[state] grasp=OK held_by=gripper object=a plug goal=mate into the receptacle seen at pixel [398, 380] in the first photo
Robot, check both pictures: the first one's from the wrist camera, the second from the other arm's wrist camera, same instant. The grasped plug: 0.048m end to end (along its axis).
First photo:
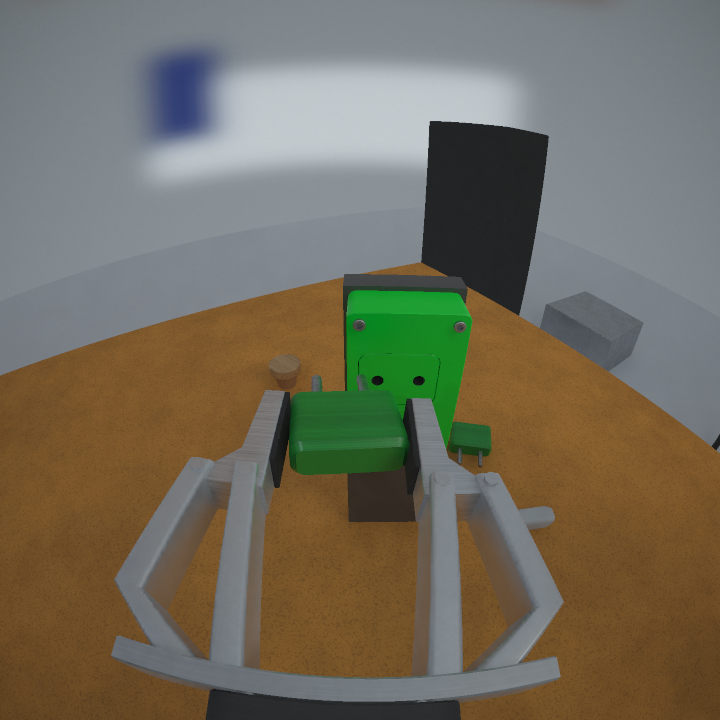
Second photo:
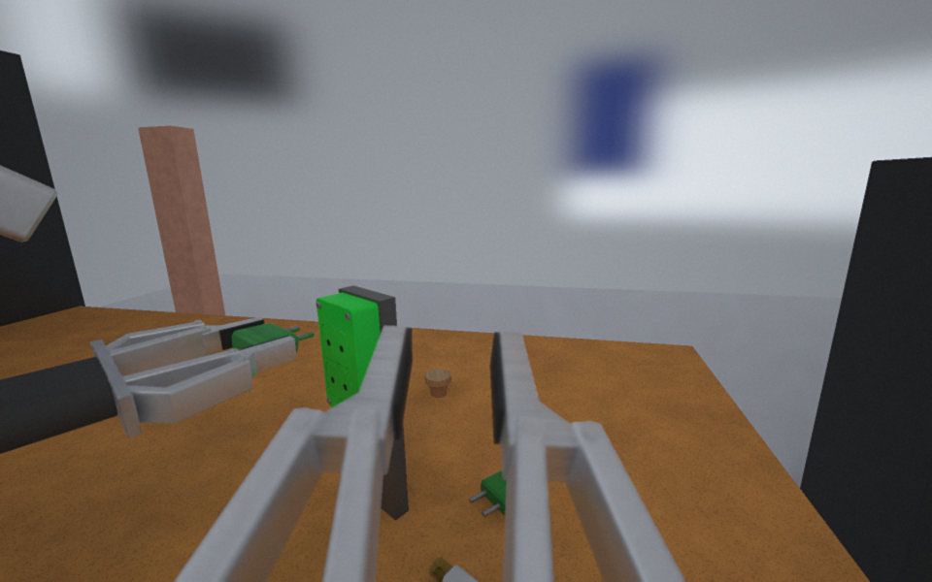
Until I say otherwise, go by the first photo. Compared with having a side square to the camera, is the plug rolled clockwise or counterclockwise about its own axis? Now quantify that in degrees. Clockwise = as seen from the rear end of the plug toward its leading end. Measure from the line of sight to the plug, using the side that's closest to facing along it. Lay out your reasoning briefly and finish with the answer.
Across its leading end, its midline runs from (311, 378) to (366, 377)
Square to the camera, that would run from (311, 381) to (366, 374)
So it's rolled about 8° clockwise
Answer: 8 deg clockwise

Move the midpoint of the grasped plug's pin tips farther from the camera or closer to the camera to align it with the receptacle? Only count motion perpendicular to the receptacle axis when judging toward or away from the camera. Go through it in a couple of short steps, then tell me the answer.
The first photo: leading end at (338, 378), receptacle at (398, 380)
The second photo: leading end at (305, 331), receptacle at (334, 345)
Let g be the gap along the axis, d the offset away from the first photo's camera, and s the offset to the right in the first photo
s ≈ -26.1 mm
In the first photo it looks -3.9 mm out along the axis: 0.62 g + 0.78 d + 0.1 s = -3.9
In the second photo it looks 17.6 mm out along the axis: 0.9 g + 0.16 d - 0.41 s = 17.6
Solving: g = 9.3 mm, d = -9.0 mm
Answer: Farther

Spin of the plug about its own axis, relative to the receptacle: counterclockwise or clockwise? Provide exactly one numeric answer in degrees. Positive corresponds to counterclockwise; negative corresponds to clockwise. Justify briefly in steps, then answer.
Across its leading end, its midline runs from (311, 378) to (366, 377)
Matched to the receptacle, that would run from (311, 380) to (366, 376)
So it's rolled about 3° clockwise
Answer: -3

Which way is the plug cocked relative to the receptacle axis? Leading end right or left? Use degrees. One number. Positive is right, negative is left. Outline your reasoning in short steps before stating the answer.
Leading end at (338, 378)
30 mm back along its center line: (345, 424)
If it were straight, that would be at (334, 428)
The difference has a component of 11.1 px right
At about 2.76 px/mm, that's 11.1 / 2.76 = 4.0 mm
Its rear end leans asin(4.0 / 30) = 8° that way, so its leading end points left
Answer: -8

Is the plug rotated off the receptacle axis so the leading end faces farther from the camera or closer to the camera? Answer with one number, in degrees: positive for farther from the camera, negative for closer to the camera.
3

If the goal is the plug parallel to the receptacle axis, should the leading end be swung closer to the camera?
Yes
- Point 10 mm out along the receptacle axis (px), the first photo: (399, 394)
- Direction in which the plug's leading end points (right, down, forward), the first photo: [-0.12, -0.52, 0.85]
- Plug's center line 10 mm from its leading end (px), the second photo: (294, 334)
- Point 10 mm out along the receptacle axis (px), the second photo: (322, 349)
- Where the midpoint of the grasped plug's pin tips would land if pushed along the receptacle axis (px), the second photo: (317, 328)
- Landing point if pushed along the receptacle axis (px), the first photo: (340, 365)

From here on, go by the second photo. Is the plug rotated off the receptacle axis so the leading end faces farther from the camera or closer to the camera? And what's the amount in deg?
8 deg farther

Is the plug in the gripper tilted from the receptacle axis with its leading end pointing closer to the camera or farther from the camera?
Farther

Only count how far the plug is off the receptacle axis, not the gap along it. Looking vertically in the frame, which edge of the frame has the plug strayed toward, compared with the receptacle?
The top edge

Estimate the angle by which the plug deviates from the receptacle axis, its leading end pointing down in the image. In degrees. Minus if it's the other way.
0
